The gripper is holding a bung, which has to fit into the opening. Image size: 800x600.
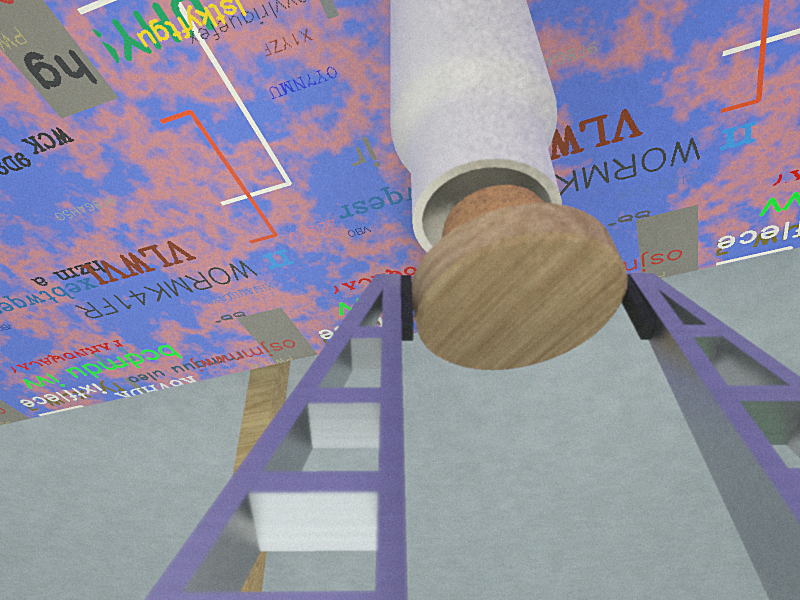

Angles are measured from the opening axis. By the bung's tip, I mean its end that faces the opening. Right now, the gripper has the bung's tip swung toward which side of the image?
Left

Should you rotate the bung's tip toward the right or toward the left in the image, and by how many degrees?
Toward the right, 7°

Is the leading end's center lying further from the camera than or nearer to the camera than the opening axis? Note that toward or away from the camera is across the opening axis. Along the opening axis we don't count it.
Nearer

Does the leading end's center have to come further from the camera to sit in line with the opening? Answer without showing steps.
Yes

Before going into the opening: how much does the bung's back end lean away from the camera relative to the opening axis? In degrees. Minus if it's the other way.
2

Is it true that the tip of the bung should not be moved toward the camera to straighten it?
Yes
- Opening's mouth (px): [486, 219]
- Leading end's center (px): [494, 225]
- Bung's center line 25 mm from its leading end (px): [522, 311]
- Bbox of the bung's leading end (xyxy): [443, 184, 544, 260]
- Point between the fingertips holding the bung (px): [513, 282]
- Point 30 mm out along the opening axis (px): [500, 315]
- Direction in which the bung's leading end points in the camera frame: [-0.13, -0.76, 0.63]
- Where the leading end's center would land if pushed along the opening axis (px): [490, 199]
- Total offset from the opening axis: 6 mm
